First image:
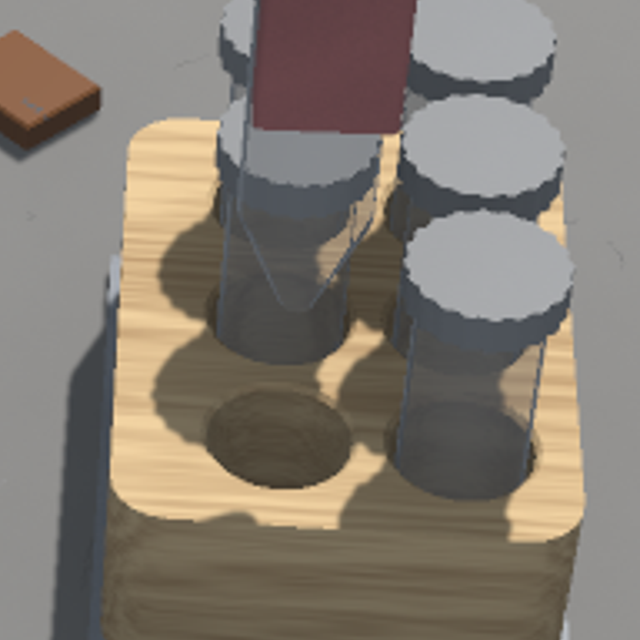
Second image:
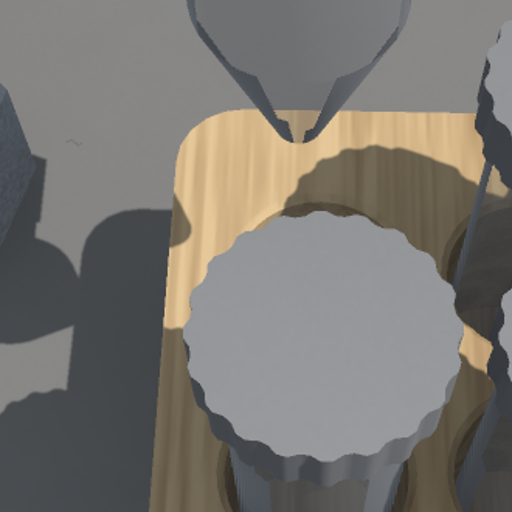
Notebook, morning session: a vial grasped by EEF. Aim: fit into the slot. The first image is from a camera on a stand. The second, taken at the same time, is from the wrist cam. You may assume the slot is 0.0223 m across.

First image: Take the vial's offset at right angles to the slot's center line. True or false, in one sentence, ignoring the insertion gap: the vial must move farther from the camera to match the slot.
True, it must move farther from the camera.

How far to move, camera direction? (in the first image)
3 mm away from the camera.
